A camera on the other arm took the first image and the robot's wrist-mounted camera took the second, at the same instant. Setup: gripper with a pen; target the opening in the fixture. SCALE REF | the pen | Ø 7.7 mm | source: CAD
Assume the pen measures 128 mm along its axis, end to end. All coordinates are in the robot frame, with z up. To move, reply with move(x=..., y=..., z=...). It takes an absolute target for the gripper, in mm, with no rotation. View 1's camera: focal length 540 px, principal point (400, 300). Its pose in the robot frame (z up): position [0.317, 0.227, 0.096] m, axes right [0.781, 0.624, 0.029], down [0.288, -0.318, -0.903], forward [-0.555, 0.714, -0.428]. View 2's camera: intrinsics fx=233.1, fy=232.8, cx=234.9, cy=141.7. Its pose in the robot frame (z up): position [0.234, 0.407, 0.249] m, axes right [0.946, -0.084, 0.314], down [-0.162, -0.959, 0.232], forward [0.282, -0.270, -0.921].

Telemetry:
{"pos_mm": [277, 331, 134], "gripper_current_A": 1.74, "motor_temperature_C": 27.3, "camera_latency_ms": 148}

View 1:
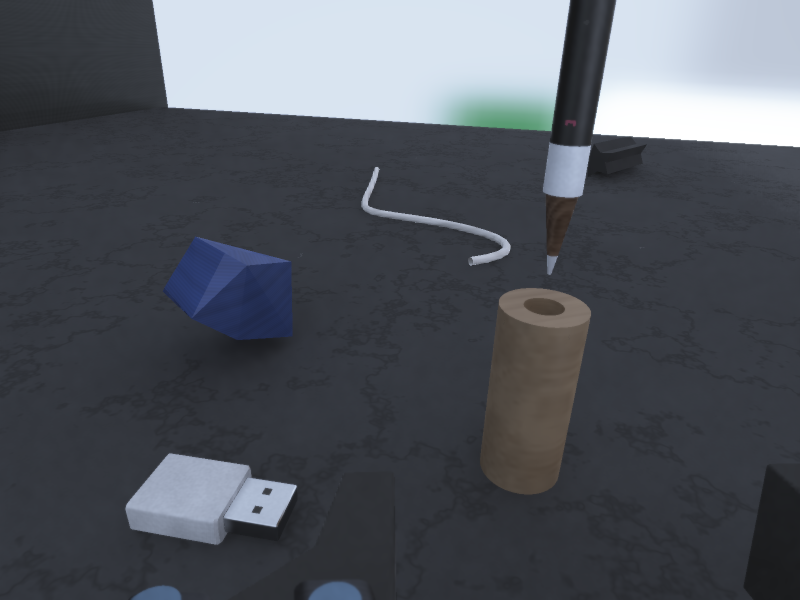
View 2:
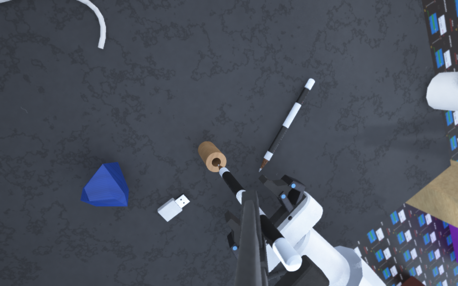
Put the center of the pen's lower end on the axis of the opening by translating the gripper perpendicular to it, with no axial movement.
move(x=277, y=331, z=134)
